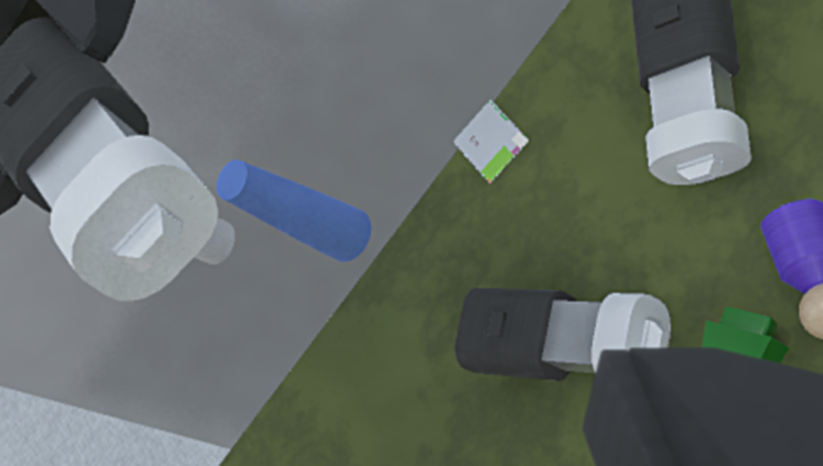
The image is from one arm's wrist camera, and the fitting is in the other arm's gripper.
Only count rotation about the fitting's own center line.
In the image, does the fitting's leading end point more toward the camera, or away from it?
toward
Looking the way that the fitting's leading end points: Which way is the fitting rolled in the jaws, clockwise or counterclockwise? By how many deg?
counterclockwise, 12 degrees
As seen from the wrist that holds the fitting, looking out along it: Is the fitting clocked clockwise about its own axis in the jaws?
no
